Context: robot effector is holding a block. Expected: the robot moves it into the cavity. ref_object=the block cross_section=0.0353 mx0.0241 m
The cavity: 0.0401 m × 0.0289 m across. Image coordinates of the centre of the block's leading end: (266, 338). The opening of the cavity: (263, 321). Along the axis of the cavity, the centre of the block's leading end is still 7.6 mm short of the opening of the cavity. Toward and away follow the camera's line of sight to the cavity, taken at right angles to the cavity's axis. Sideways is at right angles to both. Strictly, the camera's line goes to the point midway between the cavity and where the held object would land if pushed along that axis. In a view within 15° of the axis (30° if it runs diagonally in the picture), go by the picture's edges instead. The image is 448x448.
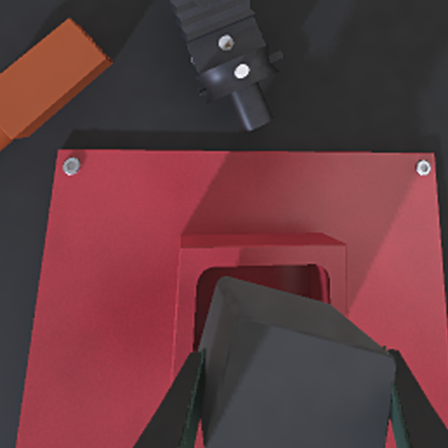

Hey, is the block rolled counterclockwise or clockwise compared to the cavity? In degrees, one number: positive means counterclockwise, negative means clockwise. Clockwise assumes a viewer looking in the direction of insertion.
-14.7

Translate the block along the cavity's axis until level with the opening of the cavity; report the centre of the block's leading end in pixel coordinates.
(263, 330)

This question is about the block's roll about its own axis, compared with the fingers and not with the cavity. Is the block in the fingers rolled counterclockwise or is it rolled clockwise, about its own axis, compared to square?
clockwise

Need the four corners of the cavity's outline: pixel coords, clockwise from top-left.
(197, 267), (329, 263), (331, 376), (190, 384)

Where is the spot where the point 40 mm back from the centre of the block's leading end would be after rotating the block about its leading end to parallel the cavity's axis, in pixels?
(293, 391)

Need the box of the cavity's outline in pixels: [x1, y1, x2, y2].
[190, 263, 331, 384]

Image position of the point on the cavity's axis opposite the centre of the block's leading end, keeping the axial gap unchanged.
(267, 327)

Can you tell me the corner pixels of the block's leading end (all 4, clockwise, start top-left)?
(220, 276), (334, 306), (315, 402), (193, 371)

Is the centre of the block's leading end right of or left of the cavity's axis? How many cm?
left, 0.14 cm

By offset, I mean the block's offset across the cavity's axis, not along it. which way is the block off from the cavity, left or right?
left

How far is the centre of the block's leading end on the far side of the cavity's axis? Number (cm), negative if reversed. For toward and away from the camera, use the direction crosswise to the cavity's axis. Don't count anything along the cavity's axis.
0.20

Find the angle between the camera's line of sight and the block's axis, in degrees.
16.2°
